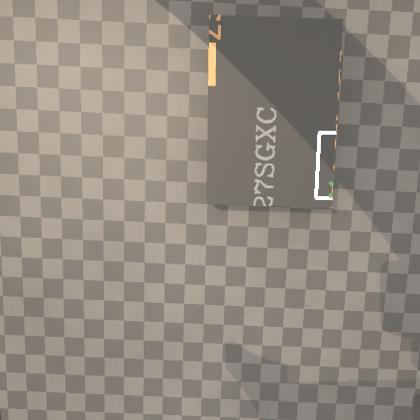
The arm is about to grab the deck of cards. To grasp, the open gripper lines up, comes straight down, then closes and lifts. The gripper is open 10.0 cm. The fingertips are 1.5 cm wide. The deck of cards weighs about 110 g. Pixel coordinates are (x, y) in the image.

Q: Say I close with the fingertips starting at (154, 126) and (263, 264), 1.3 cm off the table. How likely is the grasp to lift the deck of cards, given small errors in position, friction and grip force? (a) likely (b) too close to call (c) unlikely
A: c
